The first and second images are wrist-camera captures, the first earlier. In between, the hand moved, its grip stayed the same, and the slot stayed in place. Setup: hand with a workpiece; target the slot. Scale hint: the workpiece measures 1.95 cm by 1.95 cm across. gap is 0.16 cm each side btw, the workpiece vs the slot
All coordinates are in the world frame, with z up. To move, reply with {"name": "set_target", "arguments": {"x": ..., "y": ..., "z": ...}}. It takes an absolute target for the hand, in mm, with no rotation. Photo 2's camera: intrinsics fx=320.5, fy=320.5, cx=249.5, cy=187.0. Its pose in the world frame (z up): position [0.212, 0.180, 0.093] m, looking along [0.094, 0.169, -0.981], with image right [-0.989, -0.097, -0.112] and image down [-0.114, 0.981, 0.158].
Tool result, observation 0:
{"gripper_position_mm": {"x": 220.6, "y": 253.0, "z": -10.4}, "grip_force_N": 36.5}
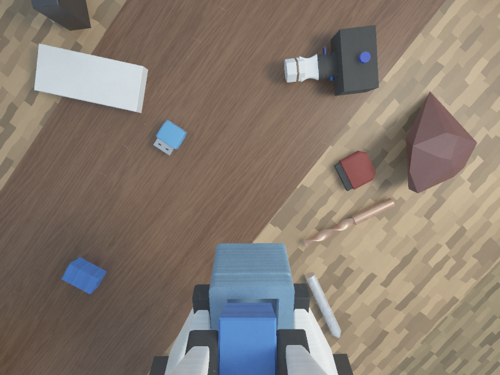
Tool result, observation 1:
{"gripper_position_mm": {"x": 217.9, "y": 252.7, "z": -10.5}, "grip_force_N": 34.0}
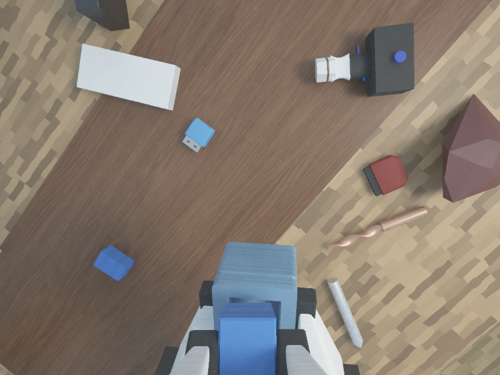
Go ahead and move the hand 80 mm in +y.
{"name": "set_target", "arguments": {"x": 217.9, "y": 332.7, "z": -10.5}}
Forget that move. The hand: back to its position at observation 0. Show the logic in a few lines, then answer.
Now at {"x": 217.9, "y": 252.7, "z": -10.5}
Move by {"x": 2.7, "y": 0.3, "z": 0.1}
x: 217.9 + 2.7 = 220.6
y: 252.7 + 0.3 = 253.0
z: -10.5 + 0.1 = -10.4
Answer: {"name": "set_target", "arguments": {"x": 220.6, "y": 253.0, "z": -10.4}}
